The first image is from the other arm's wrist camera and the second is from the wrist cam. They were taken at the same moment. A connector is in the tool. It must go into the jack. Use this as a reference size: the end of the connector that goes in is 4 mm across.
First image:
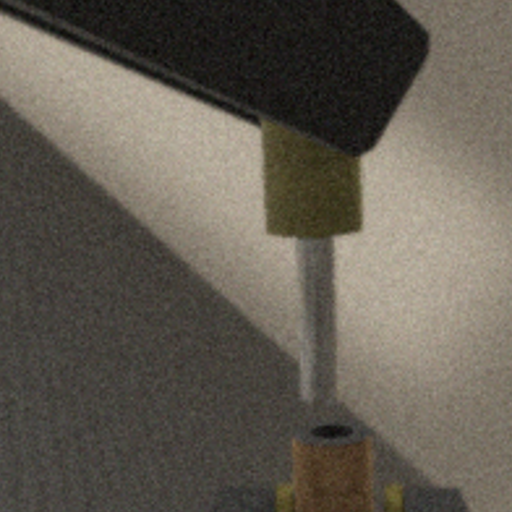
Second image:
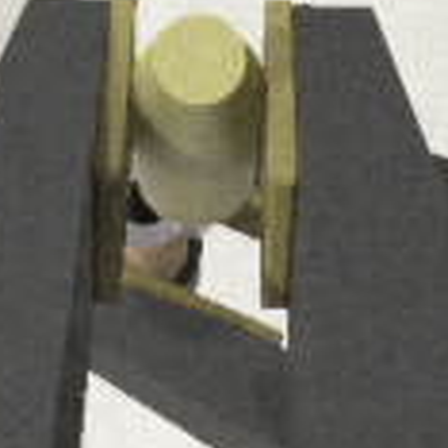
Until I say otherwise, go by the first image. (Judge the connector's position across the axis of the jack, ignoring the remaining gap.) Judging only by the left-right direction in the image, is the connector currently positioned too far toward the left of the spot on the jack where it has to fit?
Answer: Yes
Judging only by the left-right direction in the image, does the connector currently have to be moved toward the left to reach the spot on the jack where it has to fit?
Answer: No
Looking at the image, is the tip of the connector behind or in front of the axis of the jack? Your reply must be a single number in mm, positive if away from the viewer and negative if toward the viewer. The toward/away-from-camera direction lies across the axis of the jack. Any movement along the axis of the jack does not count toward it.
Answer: -5
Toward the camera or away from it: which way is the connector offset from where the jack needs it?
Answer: Toward
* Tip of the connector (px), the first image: [320, 401]
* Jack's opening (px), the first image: [331, 432]
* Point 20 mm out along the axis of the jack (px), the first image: [325, 251]
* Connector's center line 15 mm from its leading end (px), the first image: [315, 259]
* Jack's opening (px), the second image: [144, 201]
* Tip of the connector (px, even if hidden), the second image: [193, 217]
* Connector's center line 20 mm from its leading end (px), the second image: [195, 160]
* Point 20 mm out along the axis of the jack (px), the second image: [140, 145]
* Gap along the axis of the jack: 5 mm
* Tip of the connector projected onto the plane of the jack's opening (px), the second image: [192, 229]
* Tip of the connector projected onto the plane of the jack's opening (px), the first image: [322, 448]
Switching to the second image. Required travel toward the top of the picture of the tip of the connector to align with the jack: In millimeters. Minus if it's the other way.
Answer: 3
